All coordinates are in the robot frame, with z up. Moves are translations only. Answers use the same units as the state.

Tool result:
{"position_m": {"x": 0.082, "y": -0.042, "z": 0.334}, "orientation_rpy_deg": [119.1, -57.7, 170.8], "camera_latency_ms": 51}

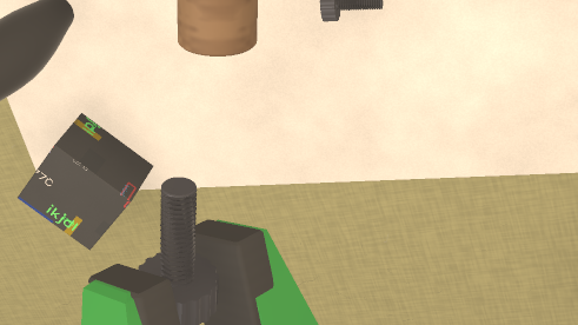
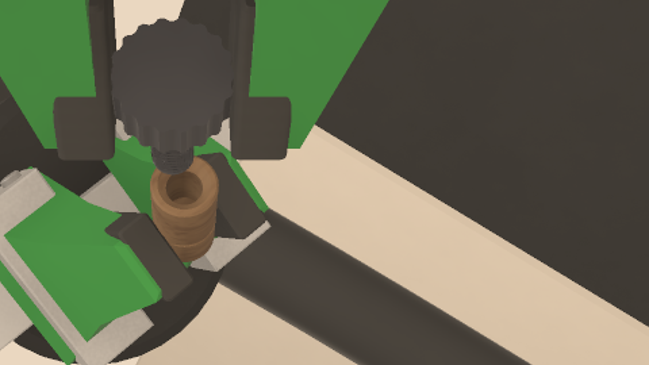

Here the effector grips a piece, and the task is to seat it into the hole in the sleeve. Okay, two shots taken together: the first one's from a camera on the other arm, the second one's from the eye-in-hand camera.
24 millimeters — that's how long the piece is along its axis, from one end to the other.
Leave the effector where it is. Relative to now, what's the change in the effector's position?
{"x": 0.000, "y": 0.000, "z": 0.000}
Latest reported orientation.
[119.1, -57.7, 170.8]
